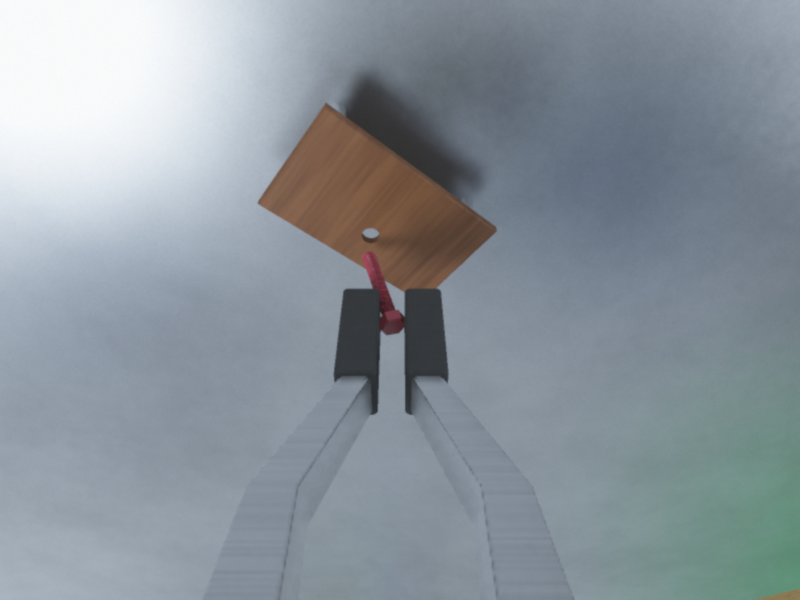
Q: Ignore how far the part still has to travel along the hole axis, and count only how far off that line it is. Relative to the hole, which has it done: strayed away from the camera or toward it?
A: away
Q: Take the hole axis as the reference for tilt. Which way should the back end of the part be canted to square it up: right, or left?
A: It should be canted left.
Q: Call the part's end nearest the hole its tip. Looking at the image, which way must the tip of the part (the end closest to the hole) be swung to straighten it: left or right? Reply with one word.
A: right
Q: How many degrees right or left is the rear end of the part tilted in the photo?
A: 17° right.
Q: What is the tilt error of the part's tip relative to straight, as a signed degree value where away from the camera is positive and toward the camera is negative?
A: -8°
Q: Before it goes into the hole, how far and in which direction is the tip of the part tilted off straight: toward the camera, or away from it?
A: 8° toward the camera
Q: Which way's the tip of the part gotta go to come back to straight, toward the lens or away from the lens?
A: Away
